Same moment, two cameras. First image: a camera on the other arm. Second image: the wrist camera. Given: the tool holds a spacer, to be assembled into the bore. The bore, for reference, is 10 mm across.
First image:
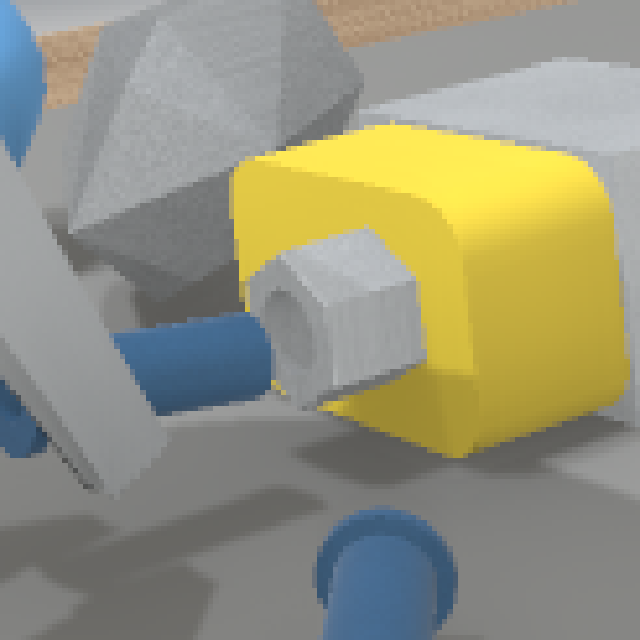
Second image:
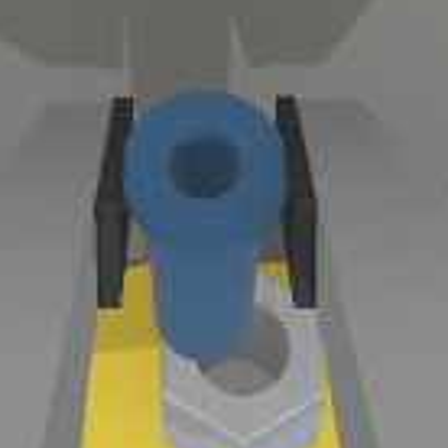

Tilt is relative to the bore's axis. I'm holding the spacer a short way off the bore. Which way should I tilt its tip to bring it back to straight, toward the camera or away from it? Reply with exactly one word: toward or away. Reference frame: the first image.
toward
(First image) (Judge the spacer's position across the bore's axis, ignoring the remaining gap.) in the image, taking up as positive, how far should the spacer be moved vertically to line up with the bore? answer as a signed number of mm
+1.2 mm
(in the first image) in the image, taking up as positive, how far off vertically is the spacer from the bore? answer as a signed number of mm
-1.2 mm
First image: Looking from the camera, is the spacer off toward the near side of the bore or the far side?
Near side
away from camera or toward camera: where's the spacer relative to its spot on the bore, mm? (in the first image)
toward camera, 3.7 mm
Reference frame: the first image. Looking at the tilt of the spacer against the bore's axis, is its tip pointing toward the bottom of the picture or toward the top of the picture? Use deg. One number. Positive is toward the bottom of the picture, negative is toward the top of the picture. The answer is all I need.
6.2
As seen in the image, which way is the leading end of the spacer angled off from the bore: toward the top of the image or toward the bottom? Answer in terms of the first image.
bottom
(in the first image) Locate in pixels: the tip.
(249, 355)
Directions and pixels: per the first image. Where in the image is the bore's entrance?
(288, 332)
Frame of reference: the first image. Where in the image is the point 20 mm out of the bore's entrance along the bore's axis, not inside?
(138, 377)
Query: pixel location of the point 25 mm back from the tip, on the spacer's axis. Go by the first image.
(50, 389)
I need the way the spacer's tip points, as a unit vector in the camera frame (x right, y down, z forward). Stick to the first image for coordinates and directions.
[0.90, -0.08, 0.43]
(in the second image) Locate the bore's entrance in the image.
(241, 345)
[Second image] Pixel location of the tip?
(203, 309)
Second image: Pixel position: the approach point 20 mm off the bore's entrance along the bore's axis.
(245, 243)
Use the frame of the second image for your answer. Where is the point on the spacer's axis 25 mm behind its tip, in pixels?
(204, 193)
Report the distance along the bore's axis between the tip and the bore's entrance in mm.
7.9 mm
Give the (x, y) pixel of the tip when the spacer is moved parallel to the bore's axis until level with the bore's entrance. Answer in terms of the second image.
(203, 347)
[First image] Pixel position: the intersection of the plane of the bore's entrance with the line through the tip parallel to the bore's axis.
(308, 338)
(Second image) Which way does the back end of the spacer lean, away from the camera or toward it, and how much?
Toward the camera, 6.4 degrees.
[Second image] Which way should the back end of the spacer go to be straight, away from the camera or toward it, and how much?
Away from the camera, 6.4 degrees.
